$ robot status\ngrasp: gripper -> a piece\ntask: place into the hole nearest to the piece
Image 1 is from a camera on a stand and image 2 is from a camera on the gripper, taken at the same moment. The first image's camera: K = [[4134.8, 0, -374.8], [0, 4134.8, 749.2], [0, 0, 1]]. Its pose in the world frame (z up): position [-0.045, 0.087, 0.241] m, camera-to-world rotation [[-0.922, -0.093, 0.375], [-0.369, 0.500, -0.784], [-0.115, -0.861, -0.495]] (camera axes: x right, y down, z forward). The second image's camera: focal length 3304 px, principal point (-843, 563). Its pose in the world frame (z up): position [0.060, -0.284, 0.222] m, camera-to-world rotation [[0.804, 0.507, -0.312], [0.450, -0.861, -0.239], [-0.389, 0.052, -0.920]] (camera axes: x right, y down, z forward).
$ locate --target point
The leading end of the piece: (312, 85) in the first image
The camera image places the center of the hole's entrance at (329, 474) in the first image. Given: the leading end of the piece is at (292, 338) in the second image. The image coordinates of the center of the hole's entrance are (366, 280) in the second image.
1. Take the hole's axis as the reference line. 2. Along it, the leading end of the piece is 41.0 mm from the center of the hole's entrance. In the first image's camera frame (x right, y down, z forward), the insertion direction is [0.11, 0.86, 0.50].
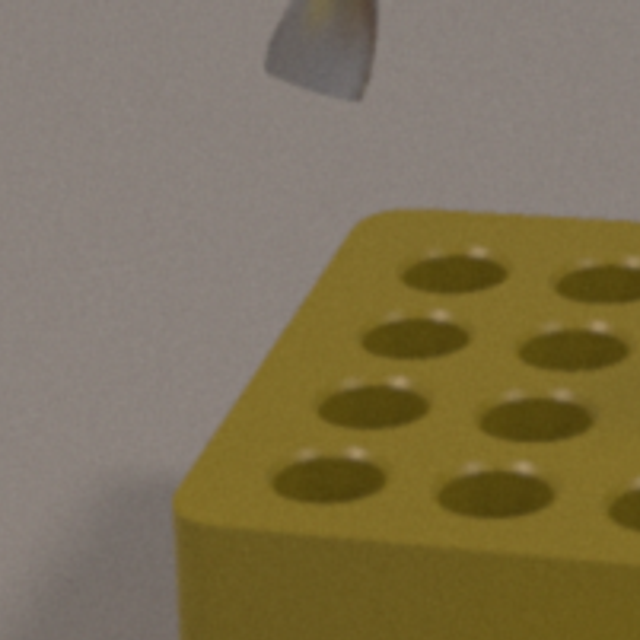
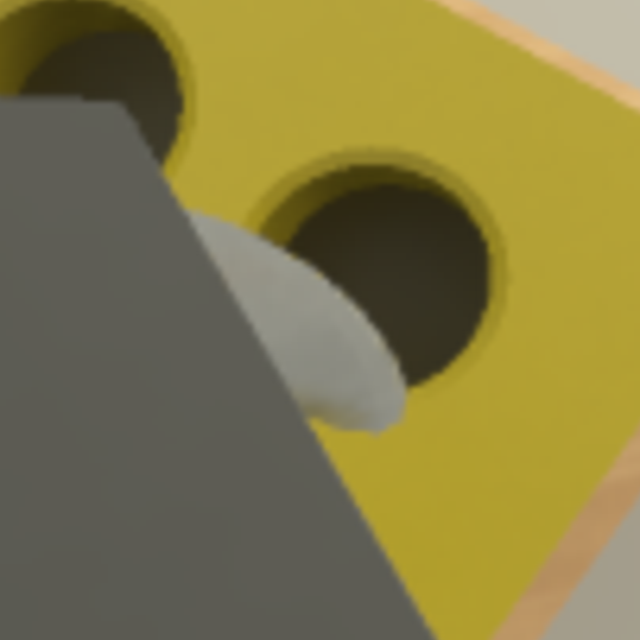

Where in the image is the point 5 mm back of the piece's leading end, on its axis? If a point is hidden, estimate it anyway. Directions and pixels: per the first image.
(326, 36)

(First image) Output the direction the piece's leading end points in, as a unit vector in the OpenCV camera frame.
[-0.21, 0.88, 0.43]

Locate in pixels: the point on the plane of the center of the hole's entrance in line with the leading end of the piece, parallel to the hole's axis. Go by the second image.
(353, 347)

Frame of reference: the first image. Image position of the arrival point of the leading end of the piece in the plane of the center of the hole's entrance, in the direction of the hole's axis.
(325, 460)

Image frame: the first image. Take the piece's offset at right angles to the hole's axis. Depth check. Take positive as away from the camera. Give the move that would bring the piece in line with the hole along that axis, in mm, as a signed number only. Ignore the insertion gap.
-3.3

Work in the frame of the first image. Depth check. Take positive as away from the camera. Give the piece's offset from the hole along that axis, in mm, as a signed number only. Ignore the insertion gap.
+3.3

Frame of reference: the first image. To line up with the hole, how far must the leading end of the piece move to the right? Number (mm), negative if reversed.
0.3

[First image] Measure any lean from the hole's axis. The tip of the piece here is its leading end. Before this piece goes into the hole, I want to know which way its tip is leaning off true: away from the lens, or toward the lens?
Toward the lens

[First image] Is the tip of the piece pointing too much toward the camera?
Yes

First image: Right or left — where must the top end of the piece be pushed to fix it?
It must be pushed to the left.

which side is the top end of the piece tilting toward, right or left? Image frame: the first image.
right

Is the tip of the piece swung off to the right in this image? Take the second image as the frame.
Yes.

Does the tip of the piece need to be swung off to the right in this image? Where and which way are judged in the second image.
No.
